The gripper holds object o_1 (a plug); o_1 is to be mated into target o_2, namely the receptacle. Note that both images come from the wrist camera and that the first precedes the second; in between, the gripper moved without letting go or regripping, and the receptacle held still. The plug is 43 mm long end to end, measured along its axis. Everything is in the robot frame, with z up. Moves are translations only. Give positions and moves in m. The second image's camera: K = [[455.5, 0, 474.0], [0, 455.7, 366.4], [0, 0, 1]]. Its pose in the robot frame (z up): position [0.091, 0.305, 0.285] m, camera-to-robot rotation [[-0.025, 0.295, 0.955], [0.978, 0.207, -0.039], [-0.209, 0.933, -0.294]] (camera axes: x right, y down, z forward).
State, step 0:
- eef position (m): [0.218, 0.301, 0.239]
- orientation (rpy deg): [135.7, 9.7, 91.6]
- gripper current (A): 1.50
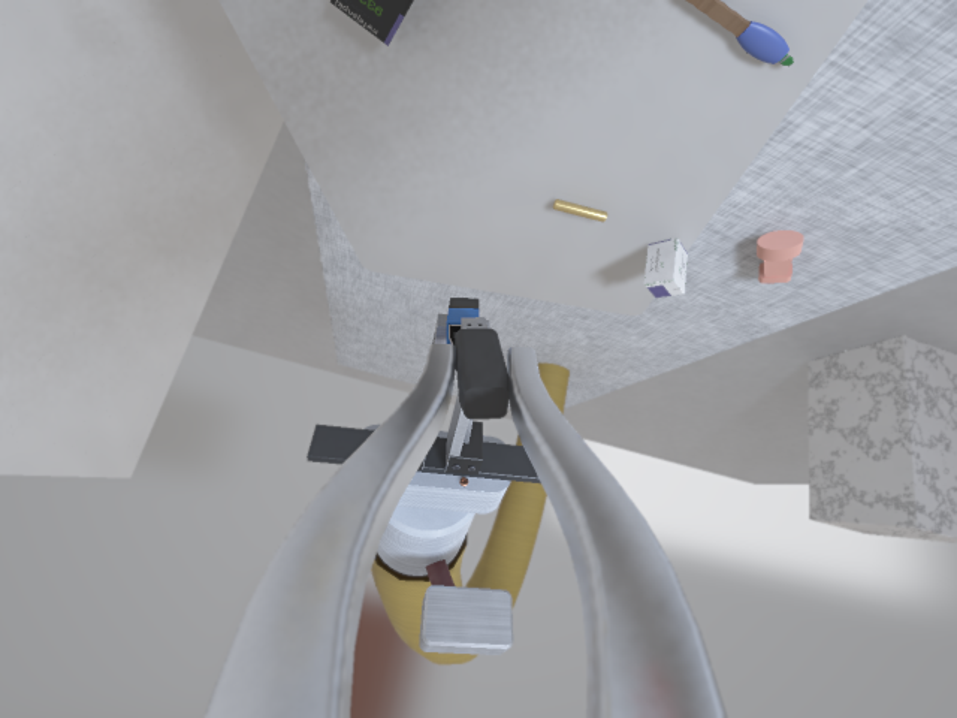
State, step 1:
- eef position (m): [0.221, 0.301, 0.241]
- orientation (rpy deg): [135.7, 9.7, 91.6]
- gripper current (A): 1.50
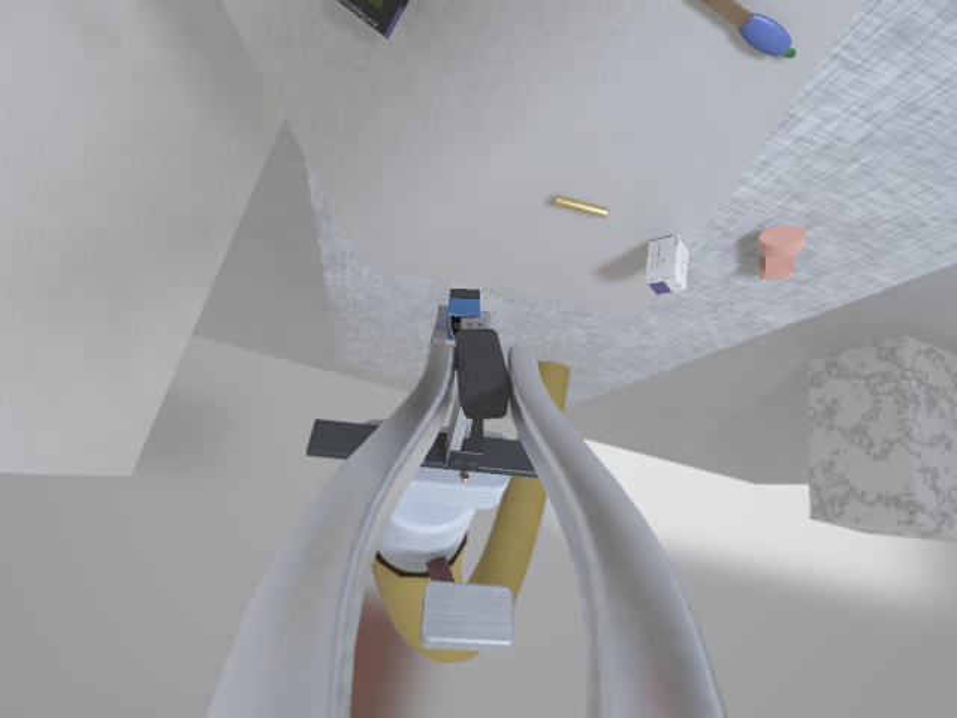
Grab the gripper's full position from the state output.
[0.221, 0.301, 0.241]

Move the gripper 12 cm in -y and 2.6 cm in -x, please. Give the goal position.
[0.195, 0.181, 0.241]

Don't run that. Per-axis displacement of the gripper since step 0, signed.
[0.003, 0.000, 0.002]

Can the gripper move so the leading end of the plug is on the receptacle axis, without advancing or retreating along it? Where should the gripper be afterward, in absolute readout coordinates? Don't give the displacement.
[0.222, 0.298, 0.242]
